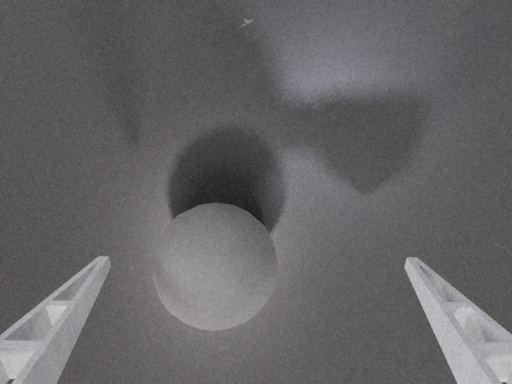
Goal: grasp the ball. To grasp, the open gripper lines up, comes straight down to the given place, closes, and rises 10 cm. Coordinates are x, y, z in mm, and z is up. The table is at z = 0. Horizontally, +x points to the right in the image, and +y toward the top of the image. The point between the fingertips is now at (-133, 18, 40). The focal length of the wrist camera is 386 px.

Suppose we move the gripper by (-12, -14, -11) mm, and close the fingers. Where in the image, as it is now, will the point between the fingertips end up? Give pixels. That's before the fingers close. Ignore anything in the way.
(226, 273)

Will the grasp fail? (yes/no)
no
